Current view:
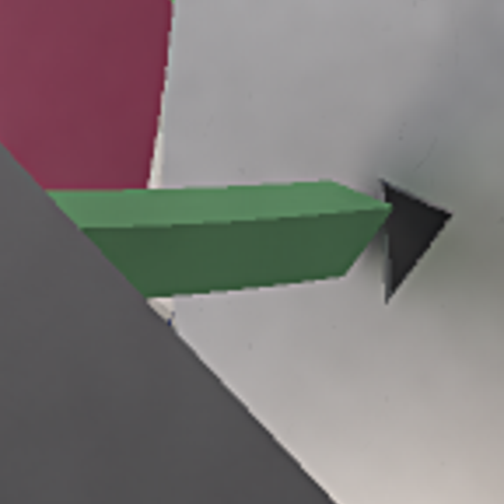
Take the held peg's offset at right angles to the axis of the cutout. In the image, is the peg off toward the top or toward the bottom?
Top
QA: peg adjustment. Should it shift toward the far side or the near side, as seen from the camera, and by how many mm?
Near side, 6.2 mm
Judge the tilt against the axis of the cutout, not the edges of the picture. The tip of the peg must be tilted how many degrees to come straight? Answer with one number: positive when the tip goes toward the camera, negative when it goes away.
+4°
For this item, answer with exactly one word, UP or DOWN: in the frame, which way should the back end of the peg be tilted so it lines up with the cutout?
UP
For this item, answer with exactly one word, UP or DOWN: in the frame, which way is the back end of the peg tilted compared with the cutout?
DOWN
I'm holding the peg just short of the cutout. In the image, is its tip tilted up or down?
Up
